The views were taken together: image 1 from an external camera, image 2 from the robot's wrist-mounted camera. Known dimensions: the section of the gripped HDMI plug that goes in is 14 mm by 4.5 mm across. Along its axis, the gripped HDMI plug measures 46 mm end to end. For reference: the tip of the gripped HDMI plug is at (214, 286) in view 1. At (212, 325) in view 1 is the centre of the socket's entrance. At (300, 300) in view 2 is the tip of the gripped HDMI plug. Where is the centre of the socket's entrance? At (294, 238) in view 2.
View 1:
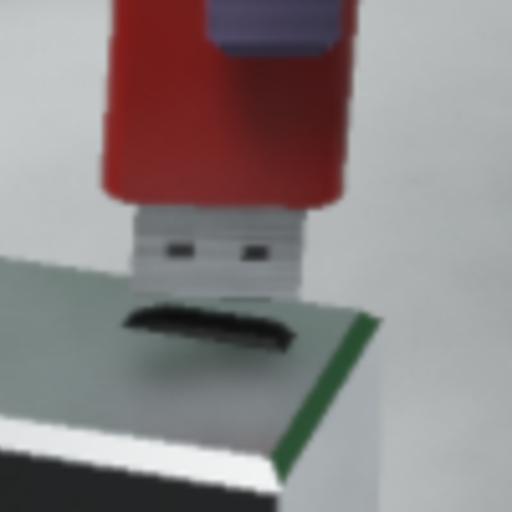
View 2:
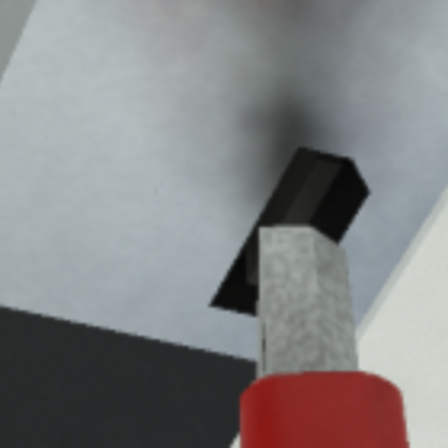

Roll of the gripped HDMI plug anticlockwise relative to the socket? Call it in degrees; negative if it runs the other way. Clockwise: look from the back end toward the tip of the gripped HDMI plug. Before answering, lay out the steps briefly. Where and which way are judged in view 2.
Across its tip, its midline runs from (258, 301) to (342, 299)
Matched to the socket, that would run from (260, 292) to (339, 307)
So it's rolled about 20° anticlockwise
Answer: 20
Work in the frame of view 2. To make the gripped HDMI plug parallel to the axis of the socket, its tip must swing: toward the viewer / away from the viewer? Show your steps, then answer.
If it were straight, the gripped HDMI plug would be seen about 56° from end-on
It's seen about 60° from end-on
Its back end leans 60 - 56 = 4° away from the viewer, so its tip points toward the viewer
Answer: away
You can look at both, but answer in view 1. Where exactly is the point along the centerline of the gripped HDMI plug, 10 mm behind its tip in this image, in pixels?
(222, 176)
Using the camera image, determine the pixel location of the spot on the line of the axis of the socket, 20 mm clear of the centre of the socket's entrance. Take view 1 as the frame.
(214, 105)
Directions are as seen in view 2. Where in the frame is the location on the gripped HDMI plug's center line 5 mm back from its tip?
(308, 394)
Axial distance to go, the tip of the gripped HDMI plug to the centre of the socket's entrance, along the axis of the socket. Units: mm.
3.6 mm
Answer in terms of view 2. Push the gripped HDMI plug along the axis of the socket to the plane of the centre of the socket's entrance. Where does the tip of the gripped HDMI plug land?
(295, 240)
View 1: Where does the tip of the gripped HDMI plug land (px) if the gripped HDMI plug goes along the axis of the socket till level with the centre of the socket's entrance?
(214, 325)
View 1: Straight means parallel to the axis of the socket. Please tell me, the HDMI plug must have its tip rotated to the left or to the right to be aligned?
To the right.
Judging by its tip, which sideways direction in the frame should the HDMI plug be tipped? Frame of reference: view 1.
Right
